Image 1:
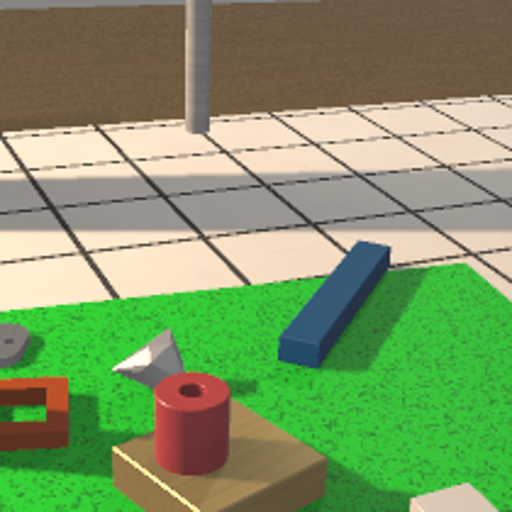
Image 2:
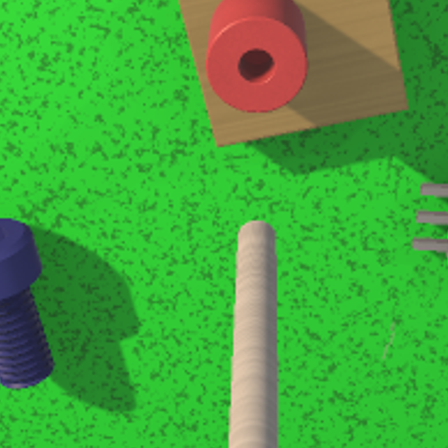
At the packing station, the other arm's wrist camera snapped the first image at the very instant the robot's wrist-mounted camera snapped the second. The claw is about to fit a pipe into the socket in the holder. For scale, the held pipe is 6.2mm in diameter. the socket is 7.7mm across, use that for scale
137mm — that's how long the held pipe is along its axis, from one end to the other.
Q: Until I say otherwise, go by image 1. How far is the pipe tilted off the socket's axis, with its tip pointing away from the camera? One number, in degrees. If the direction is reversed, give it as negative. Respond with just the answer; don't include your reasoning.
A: 0
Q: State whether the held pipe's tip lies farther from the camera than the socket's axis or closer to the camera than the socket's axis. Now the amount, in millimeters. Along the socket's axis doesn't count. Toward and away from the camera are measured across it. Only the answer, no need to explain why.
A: 0 mm
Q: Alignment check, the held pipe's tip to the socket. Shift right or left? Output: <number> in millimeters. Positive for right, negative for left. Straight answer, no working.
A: -1
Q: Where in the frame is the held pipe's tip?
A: [197, 130]
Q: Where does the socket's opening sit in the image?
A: [192, 390]
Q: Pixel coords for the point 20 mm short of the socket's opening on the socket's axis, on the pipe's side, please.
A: [193, 329]
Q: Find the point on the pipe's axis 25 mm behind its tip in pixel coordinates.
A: [198, 31]
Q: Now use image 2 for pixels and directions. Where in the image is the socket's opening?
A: [256, 66]
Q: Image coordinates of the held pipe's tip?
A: [257, 237]
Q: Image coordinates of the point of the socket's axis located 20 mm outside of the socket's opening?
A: [256, 102]
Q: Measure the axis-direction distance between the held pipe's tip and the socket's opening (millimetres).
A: 77 mm
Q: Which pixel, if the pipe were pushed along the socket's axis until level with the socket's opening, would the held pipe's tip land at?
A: [260, 65]
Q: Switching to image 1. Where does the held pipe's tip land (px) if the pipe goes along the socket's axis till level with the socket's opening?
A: [194, 389]
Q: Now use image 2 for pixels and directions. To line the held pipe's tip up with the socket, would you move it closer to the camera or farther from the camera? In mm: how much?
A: 0 mm
